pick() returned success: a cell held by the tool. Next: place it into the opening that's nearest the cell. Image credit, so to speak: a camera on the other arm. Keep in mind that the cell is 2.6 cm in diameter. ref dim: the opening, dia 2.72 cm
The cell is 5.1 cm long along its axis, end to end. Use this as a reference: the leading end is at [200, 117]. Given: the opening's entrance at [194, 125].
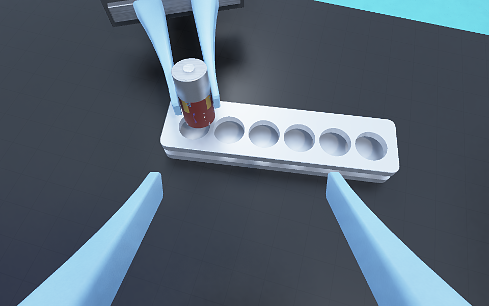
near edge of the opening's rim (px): [197, 139]
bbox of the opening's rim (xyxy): [178, 112, 210, 139]
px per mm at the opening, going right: 1.2
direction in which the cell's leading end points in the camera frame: [0.04, 0.59, 0.80]
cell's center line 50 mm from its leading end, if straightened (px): [191, 79]
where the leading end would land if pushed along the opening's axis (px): [201, 122]
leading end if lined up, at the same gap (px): [193, 120]
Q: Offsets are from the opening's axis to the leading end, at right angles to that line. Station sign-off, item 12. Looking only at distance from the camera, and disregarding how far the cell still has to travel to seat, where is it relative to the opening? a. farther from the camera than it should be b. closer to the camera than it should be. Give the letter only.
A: a
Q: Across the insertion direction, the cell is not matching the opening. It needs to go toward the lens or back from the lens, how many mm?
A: Toward the lens, 2 mm.
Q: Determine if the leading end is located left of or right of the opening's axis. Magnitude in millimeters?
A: right, 6 mm
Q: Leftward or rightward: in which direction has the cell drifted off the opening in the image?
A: Rightward
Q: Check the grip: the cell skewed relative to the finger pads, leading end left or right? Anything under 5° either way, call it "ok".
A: ok
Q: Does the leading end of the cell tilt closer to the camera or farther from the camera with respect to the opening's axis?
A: closer
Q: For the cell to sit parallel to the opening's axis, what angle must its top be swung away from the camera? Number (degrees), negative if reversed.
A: -12
